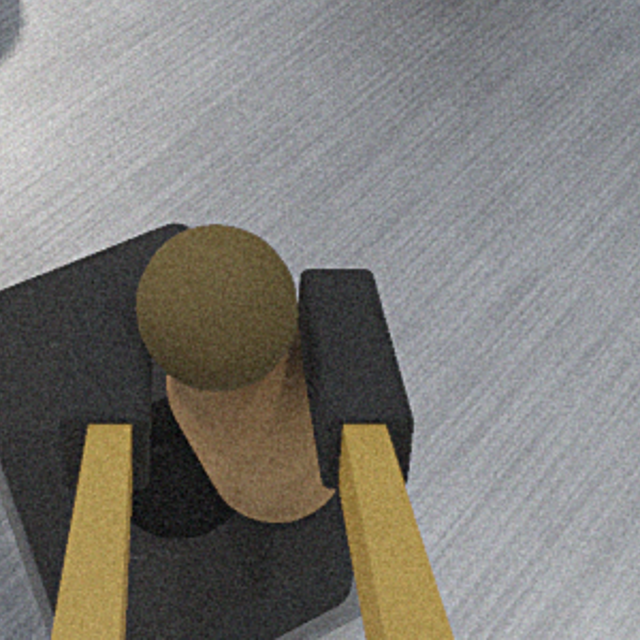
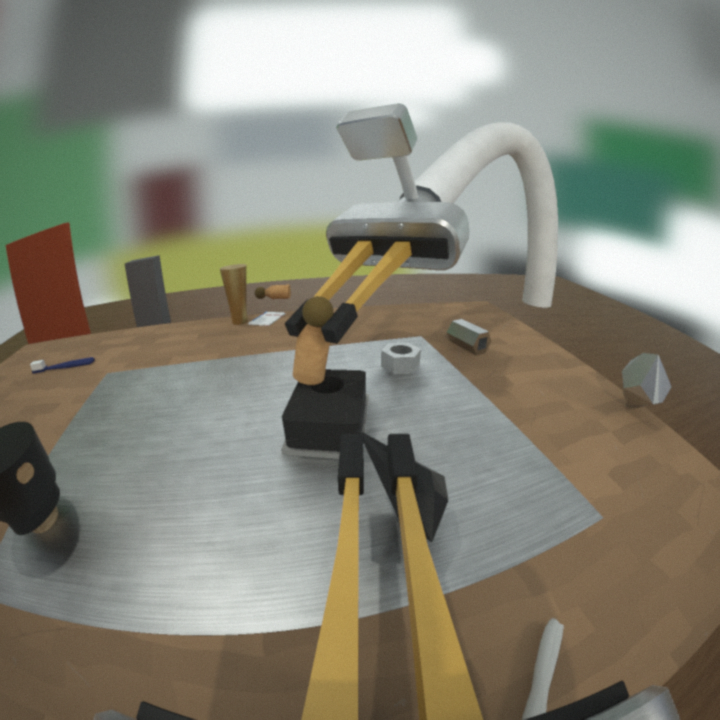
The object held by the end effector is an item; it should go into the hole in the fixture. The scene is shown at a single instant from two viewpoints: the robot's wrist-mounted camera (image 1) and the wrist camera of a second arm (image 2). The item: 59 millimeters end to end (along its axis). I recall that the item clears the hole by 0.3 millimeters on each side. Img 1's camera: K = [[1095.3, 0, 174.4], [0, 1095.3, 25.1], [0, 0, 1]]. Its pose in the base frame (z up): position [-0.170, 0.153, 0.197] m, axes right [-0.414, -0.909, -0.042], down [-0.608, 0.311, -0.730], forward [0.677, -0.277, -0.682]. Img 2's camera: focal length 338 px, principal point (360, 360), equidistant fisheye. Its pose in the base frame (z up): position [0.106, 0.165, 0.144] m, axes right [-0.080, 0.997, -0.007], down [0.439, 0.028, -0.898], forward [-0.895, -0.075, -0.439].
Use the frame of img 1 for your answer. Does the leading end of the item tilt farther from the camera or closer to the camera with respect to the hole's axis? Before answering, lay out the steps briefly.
Leading end at (276, 448)
50 mm back along its center line: (215, 302)
If it were straight, that would be at (285, 265)
The difference has a component of 32.3 px closer to the camera
At about 6.77 px/mm, that's 32.3 / 6.77 = 4.8 mm
Its top leans asin(4.8 / 50) = 6° that way, so its leading end points farther from the camera
So: farther

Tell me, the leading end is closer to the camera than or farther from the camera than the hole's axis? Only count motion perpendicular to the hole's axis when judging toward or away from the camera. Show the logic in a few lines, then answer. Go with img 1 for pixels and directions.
Img 1: leading end at (276, 448), hole at (179, 464)
Img 2: leading end at (308, 376), hole at (327, 384)
Let g be the gap along the axis, d the offset away from img 1's camera, and s the offset to the right in img 1
s ≈ 15.5 mm
In img 1 it looks 1.0 mm out along the axis: 0.43 g + 0.9 d - 0.09 s = 1.0
In img 2 it looks 6.6 mm out along the axis: 0.87 g - 0.4 d + 0.3 s = 6.6
Solving: g = 2.8 mm, d = 1.3 mm
So: farther
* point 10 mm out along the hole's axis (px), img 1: (177, 434)
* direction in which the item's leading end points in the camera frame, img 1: [0.22, 0.65, 0.73]
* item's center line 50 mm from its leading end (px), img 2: (318, 310)
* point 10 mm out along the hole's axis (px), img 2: (326, 372)
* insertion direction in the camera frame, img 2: [0.01, 0.90, 0.44]
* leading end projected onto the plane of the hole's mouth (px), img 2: (308, 379)
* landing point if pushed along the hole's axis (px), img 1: (276, 456)

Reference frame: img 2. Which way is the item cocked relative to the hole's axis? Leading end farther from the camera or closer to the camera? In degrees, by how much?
farther, 2°

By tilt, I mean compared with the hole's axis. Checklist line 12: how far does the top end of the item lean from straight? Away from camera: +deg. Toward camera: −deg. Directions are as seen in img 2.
-2°
